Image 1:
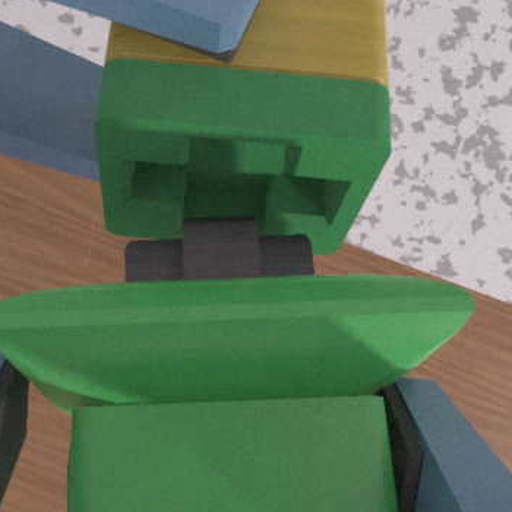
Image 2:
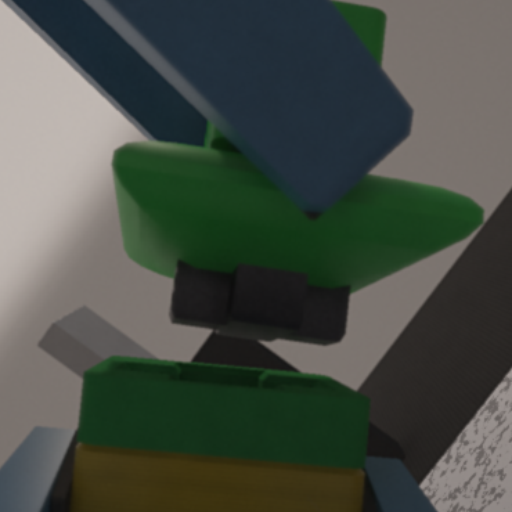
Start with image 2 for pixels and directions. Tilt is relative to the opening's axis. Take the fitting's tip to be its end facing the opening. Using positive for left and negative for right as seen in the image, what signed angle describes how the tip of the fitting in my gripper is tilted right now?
2°
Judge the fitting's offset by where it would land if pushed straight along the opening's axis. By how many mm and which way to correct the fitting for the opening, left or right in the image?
3.4 mm left
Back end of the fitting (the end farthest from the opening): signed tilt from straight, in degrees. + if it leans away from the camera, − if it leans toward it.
7°
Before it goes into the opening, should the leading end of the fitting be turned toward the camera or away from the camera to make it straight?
away
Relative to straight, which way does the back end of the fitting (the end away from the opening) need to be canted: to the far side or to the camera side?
Camera side
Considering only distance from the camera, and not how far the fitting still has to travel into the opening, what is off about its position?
It is too close to the camera
